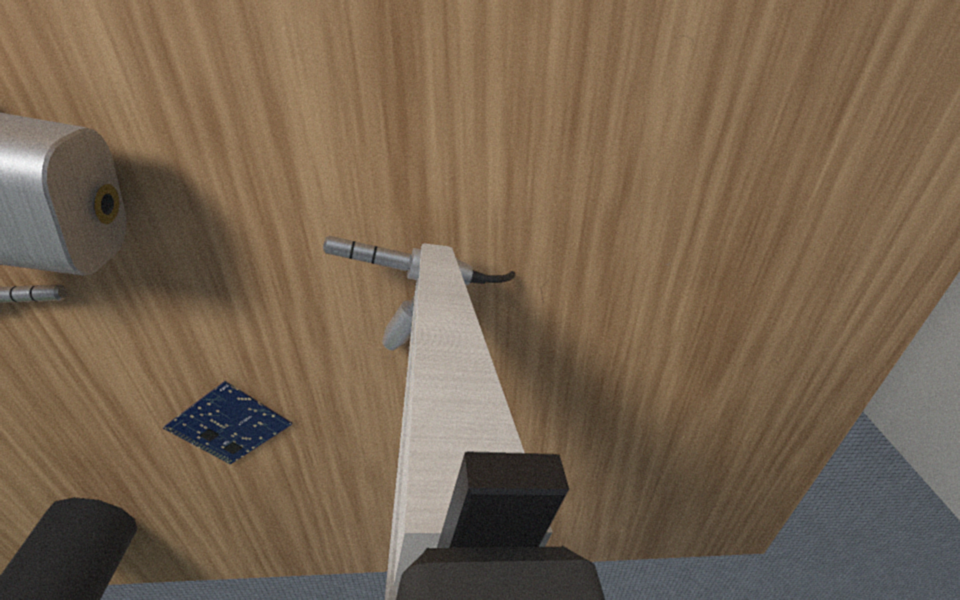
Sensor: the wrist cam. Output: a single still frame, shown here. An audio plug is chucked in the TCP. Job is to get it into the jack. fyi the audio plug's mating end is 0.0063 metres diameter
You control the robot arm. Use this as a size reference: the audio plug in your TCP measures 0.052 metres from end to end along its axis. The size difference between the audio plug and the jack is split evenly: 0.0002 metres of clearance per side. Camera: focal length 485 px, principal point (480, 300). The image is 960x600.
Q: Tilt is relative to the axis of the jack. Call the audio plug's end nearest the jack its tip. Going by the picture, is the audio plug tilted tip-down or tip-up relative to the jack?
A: tip-up
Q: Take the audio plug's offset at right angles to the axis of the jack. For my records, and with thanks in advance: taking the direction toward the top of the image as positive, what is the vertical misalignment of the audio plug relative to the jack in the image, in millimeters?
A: -2.4 mm
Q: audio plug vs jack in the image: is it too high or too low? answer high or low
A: low
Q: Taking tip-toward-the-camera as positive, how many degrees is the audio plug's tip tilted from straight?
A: 5 degrees
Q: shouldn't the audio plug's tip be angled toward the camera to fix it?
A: no
